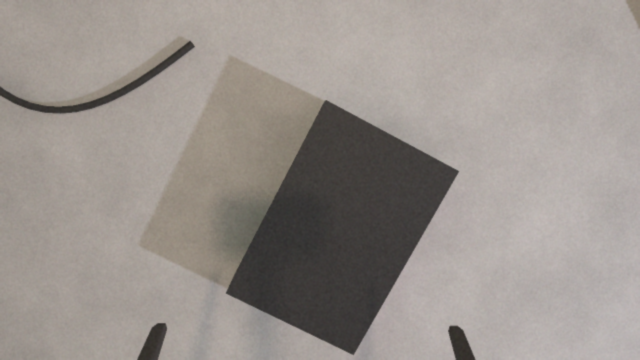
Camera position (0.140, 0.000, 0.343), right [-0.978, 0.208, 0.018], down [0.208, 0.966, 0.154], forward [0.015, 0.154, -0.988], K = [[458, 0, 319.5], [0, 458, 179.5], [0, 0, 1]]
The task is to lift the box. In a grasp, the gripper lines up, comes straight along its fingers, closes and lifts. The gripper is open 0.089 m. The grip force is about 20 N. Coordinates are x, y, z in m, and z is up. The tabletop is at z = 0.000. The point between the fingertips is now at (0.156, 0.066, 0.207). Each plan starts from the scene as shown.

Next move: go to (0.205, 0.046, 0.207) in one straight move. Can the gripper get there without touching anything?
Yes

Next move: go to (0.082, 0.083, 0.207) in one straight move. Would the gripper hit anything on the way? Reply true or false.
false
